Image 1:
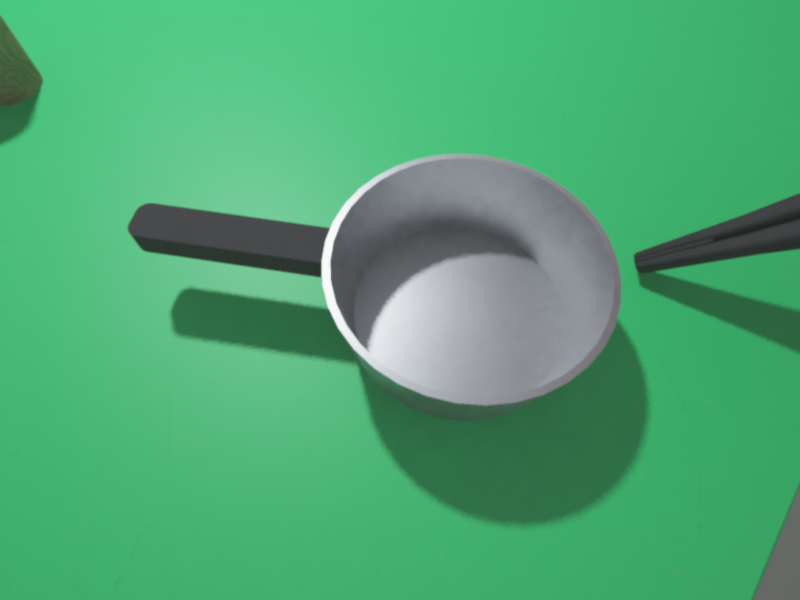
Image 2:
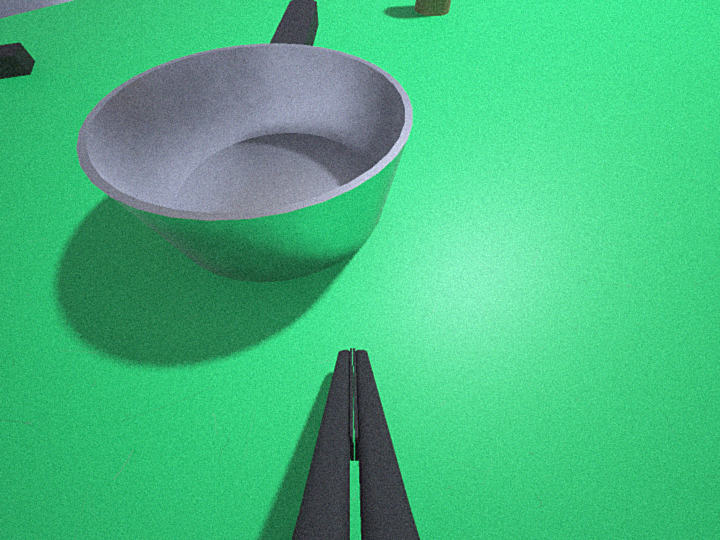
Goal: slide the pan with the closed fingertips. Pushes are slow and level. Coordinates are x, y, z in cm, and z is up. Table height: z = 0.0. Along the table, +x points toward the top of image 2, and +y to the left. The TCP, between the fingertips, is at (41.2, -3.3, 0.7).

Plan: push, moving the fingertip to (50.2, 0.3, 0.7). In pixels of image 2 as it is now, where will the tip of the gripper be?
(291, 199)

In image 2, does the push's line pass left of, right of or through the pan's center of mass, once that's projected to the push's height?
Through it

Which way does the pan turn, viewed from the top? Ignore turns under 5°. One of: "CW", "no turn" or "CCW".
no turn
